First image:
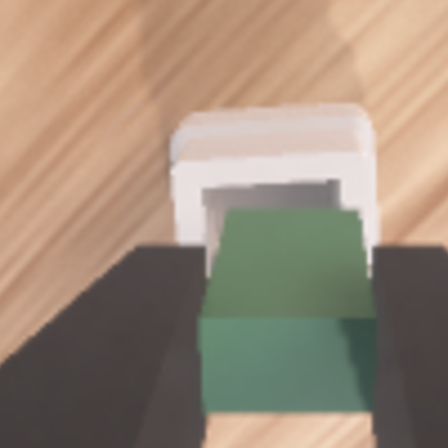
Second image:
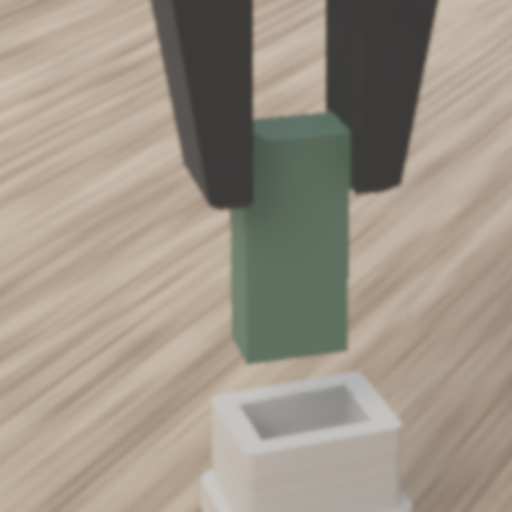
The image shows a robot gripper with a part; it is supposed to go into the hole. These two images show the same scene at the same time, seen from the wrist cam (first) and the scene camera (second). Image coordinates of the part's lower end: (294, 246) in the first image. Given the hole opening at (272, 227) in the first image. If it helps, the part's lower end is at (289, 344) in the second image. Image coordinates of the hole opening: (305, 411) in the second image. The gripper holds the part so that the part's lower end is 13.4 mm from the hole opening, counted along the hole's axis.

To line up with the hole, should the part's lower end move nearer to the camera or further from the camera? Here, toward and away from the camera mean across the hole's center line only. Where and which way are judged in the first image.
further

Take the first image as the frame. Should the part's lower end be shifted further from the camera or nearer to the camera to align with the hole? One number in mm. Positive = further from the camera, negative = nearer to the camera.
1.8

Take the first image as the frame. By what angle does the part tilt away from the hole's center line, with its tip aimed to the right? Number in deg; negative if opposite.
0

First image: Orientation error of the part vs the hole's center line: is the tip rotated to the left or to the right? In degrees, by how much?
0°
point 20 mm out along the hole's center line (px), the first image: (266, 275)
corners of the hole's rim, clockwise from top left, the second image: (239, 403), (345, 384), (372, 419), (262, 439)
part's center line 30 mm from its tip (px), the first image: (289, 339)
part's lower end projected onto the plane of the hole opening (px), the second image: (289, 418)
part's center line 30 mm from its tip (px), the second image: (289, 167)

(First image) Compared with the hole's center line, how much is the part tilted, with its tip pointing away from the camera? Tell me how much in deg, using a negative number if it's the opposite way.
0
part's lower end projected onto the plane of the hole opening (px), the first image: (295, 216)
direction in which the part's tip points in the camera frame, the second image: [-0.01, 0.93, 0.36]
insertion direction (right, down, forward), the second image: [-0.01, 0.93, 0.36]
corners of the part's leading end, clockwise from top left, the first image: (227, 208), (360, 208), (359, 283), (229, 283)
